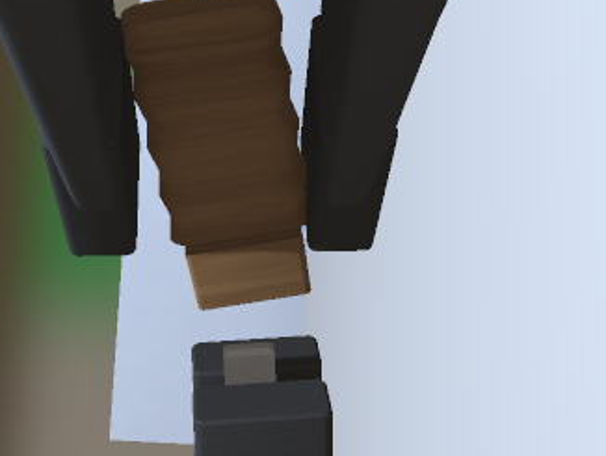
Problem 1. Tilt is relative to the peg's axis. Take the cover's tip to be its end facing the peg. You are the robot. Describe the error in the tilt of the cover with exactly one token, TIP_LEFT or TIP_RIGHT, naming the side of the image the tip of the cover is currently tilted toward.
TIP_RIGHT
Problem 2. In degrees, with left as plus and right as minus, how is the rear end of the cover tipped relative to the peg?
+7.6°
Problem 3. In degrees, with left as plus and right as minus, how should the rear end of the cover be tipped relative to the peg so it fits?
-7.6°
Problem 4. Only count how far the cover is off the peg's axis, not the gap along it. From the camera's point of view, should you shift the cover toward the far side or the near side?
The near side
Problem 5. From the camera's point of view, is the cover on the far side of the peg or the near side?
The far side
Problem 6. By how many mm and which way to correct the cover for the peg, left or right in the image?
1 mm left
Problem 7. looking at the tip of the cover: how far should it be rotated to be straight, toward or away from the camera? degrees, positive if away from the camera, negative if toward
-8.5°
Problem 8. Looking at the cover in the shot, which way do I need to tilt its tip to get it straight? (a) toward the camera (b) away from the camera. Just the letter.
a
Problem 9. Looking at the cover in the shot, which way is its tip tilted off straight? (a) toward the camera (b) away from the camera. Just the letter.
b
